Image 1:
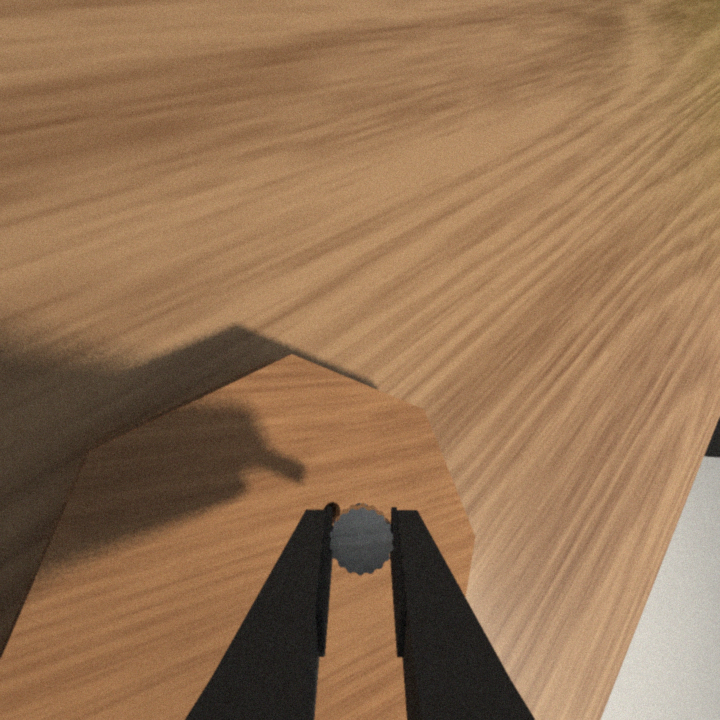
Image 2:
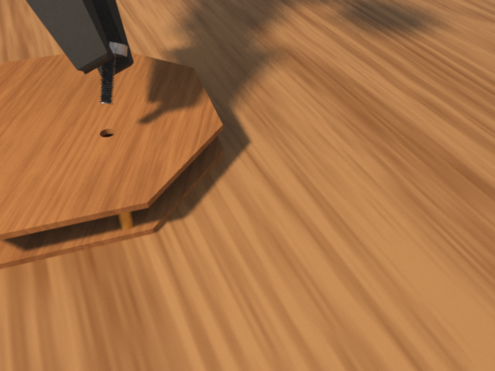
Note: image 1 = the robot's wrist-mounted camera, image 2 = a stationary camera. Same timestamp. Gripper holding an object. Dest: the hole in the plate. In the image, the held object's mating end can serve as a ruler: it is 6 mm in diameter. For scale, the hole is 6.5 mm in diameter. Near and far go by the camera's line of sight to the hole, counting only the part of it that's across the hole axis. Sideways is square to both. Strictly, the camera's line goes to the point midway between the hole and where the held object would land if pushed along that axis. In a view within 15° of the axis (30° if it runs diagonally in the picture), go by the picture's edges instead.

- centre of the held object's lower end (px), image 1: (361,513)
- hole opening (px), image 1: (331,513)
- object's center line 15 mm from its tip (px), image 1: (361,529)
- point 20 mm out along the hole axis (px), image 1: (369,528)
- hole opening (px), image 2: (107,133)
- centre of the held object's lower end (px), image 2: (106,103)
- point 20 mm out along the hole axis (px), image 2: (97,92)
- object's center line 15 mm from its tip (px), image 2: (108,66)
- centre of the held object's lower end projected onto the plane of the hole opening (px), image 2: (113,134)
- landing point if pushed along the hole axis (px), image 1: (333,502)

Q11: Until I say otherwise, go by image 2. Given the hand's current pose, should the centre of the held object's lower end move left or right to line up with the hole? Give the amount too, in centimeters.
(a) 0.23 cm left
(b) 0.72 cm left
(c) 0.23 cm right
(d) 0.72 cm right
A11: a

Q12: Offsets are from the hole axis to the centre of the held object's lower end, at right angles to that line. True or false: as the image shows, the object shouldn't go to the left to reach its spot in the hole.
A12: False

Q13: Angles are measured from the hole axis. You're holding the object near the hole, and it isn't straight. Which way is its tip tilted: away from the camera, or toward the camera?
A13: toward

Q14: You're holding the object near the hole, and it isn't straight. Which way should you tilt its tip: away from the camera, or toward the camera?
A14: away

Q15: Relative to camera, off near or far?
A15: Near

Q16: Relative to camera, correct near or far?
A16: Far

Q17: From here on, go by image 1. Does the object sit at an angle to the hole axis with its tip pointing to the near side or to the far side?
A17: far side

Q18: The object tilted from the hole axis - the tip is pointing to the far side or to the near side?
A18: far side
